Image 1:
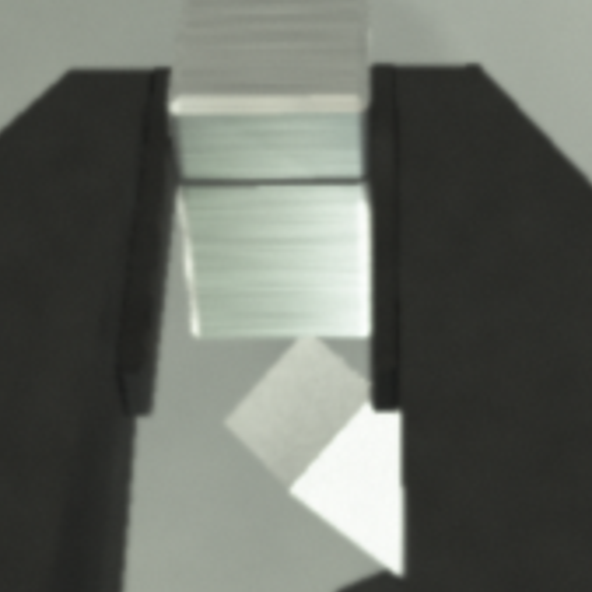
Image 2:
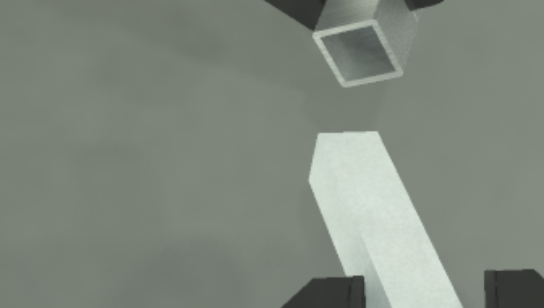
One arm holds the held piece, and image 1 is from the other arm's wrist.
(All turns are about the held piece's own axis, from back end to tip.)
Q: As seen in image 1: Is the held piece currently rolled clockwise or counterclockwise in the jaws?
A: Counterclockwise

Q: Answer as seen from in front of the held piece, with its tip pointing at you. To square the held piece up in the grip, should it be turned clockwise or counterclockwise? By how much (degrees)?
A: Clockwise, 18.9 deg

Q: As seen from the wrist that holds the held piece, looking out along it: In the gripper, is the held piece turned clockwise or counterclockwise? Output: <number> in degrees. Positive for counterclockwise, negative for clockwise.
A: -18.9

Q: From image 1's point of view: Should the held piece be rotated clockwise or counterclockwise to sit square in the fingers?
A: Clockwise
